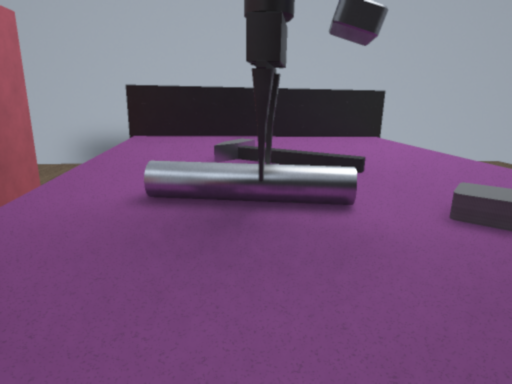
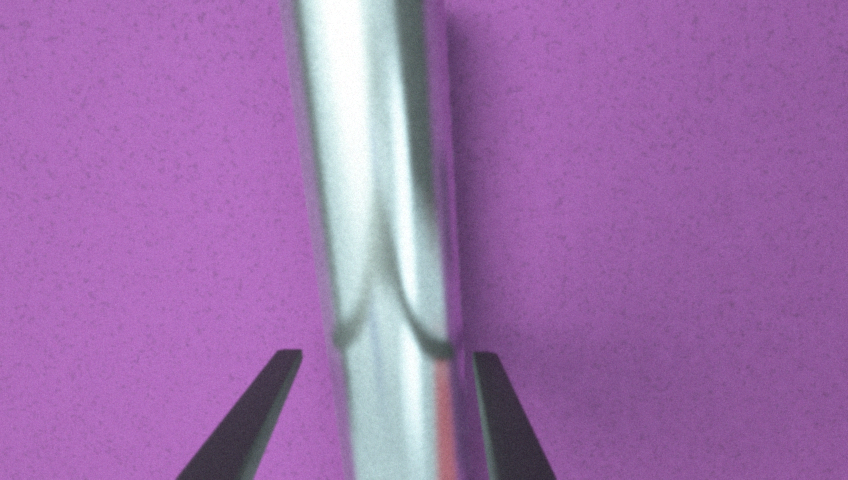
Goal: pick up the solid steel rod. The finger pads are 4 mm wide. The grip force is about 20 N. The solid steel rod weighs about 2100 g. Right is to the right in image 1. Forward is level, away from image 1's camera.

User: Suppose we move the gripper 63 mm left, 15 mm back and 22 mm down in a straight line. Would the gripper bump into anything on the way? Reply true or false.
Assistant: true
